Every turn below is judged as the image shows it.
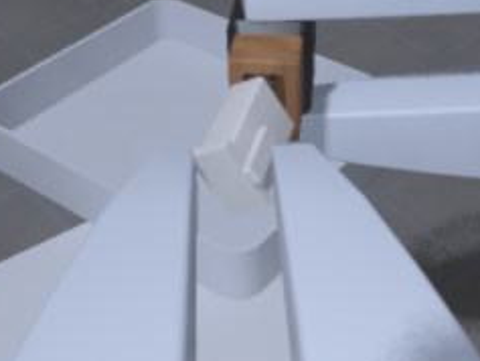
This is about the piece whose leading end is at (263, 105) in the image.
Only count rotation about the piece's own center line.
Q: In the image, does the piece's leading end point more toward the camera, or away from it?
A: away

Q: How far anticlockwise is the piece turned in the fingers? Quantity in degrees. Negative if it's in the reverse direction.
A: 31
